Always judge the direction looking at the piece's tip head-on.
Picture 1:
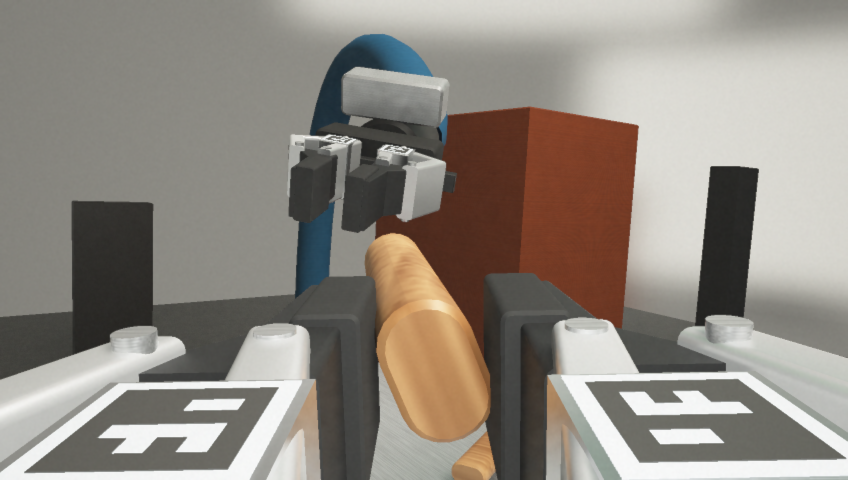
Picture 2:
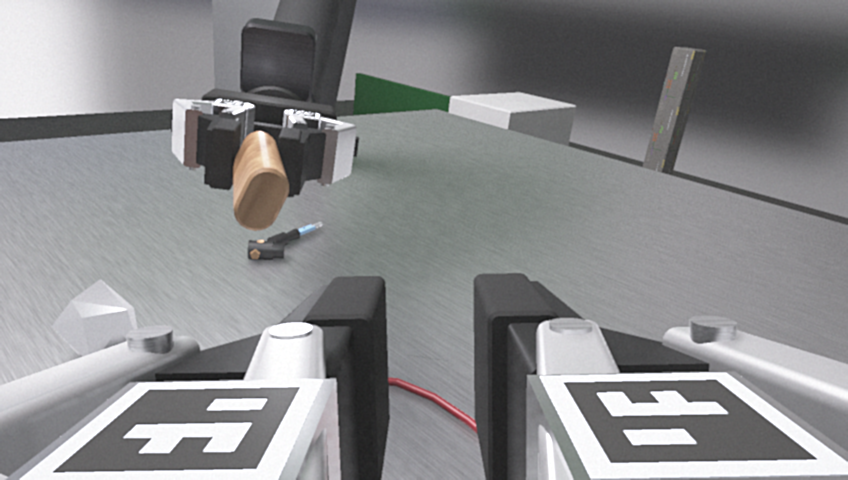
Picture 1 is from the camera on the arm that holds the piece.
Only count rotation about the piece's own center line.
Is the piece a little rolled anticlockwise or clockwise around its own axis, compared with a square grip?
Clockwise

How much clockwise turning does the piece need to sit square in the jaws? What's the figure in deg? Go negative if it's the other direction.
-20
